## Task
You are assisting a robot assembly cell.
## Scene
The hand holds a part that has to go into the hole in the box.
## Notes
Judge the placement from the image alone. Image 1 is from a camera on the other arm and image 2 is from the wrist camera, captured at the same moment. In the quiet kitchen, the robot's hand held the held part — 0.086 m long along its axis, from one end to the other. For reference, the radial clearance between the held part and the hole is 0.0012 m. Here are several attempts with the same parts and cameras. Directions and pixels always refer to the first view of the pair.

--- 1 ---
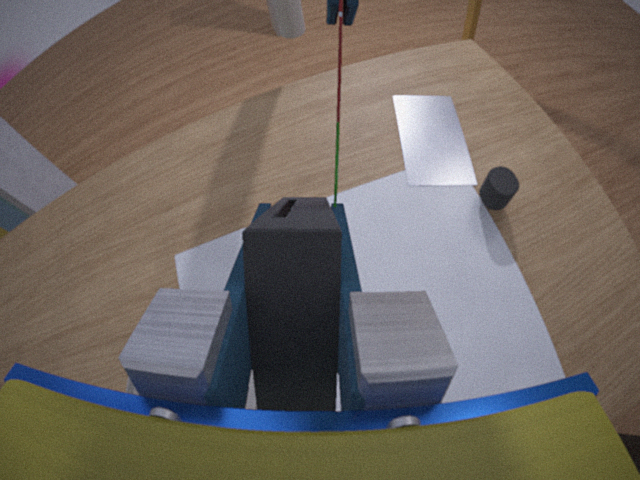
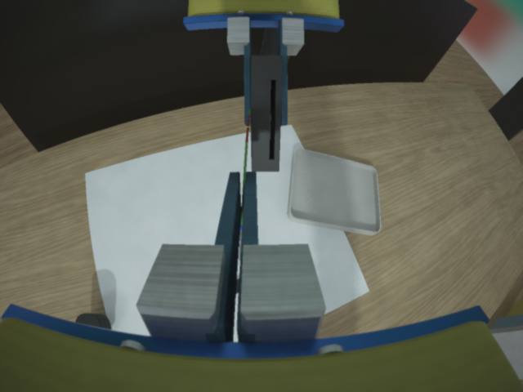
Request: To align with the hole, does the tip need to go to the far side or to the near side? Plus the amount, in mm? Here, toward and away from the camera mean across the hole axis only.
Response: near side, 18 mm
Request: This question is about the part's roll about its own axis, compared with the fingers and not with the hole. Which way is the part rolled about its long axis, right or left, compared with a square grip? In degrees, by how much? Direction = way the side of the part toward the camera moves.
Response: left, 4°

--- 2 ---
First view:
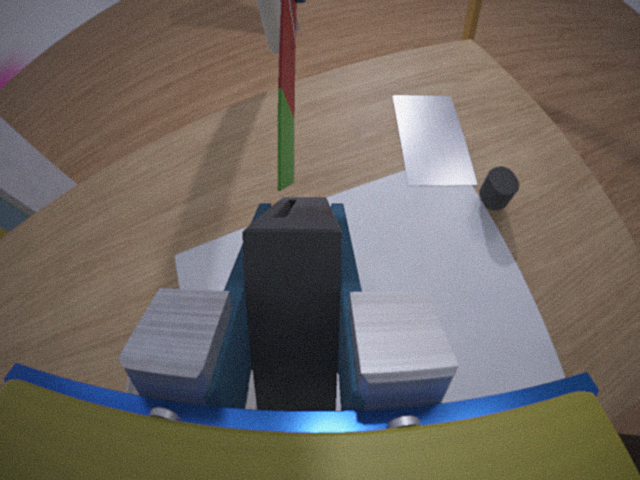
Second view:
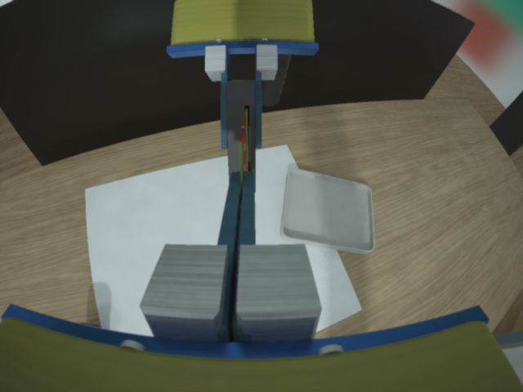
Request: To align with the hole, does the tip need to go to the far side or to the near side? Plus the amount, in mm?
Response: 0 mm
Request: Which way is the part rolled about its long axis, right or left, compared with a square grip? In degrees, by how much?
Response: 0°
